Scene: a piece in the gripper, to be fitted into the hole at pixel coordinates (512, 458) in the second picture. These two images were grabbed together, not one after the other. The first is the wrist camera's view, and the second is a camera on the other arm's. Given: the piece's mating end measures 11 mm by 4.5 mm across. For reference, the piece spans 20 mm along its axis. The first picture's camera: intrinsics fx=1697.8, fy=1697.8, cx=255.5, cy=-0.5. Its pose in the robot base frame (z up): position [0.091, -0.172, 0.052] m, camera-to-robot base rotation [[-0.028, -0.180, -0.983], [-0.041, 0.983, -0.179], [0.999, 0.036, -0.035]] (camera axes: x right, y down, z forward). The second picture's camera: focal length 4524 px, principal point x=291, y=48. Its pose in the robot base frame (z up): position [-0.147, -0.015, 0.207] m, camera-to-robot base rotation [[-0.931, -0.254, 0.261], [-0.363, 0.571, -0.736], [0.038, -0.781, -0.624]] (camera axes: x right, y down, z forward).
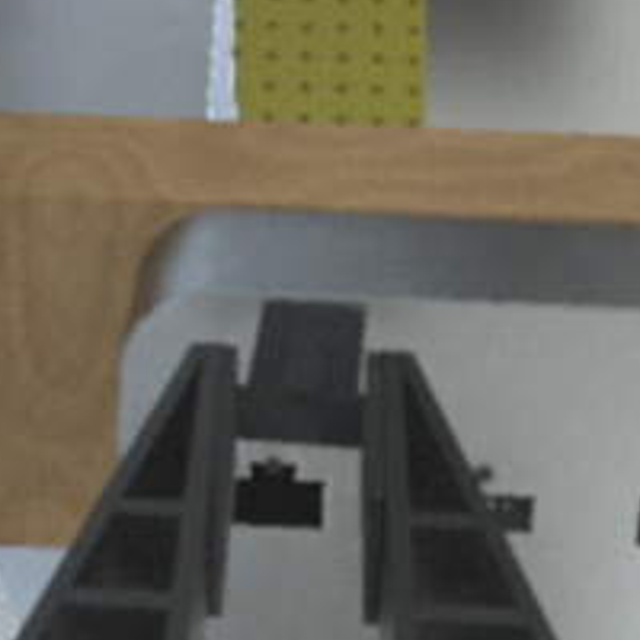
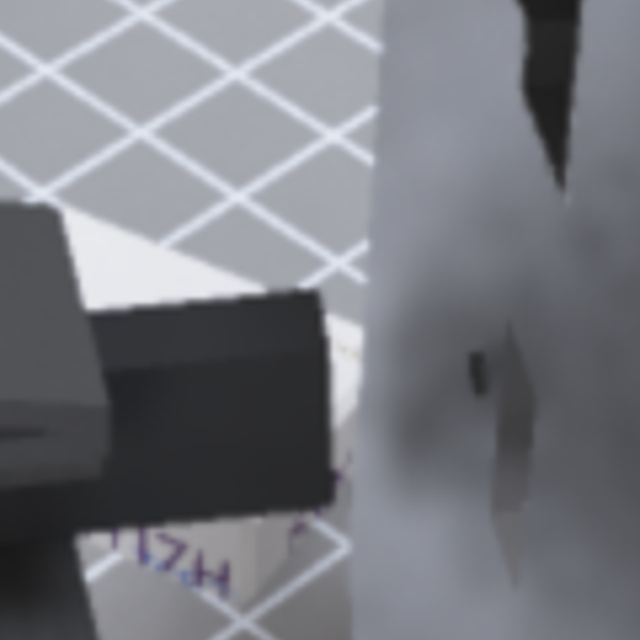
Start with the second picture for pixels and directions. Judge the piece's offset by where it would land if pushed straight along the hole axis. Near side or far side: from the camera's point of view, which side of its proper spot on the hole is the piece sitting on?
Far side

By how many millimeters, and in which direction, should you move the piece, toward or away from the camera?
32 mm toward the camera

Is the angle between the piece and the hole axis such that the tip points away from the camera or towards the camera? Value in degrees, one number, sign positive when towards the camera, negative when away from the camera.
5

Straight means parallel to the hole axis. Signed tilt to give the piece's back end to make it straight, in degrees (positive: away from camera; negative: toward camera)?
-5°

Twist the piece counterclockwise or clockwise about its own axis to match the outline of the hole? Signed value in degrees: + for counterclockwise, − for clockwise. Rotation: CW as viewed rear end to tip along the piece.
0

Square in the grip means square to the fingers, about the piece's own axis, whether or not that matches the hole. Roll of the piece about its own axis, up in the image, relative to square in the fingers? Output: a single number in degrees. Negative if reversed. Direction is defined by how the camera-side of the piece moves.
0

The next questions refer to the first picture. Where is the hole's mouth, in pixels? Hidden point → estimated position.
x=481, y=512

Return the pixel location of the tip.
x=314, y=322

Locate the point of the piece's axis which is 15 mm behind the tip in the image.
x=303, y=396

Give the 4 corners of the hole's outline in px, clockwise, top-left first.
x=430, y=491, x=535, y=496, x=531, y=533, x=428, y=529

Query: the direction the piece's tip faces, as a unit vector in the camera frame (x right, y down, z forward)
[0.11, -0.31, 0.95]

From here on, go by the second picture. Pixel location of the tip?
x=328, y=398

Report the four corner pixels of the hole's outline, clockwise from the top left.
x=507, y=315, x=536, y=399, x=517, y=599, x=489, y=514

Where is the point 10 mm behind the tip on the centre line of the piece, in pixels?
x=128, y=418

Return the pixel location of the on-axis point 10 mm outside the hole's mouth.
x=283, y=484

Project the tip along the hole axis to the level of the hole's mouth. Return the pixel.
x=366, y=394

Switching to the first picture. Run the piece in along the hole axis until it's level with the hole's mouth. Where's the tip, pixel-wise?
x=314, y=312

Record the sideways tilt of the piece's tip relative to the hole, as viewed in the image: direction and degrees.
Right, 3°

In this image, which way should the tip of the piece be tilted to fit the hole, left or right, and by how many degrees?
Left, 3 degrees
